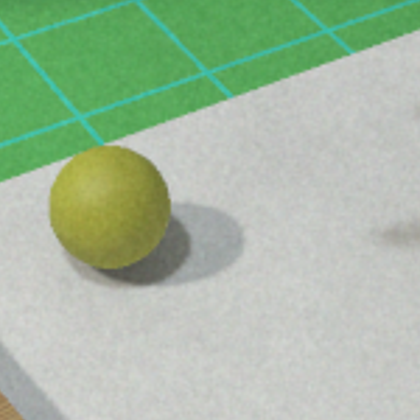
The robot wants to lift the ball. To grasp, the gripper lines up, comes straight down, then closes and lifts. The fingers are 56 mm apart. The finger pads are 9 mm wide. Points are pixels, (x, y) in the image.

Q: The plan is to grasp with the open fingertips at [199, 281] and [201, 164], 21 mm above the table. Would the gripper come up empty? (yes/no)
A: yes
